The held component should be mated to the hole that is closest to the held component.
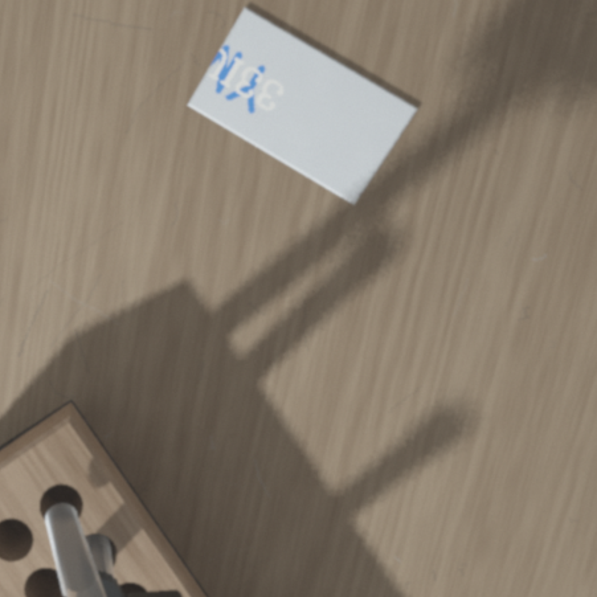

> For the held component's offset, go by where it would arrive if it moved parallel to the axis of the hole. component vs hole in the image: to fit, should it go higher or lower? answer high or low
high
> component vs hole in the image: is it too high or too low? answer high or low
low
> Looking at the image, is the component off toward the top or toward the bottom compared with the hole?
It's off toward the bottom of the image.
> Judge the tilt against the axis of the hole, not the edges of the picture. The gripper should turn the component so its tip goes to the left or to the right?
So the tip goes to the right.
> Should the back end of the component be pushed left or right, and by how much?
Left, 7°
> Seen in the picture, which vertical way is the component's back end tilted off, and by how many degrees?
Down, 7°
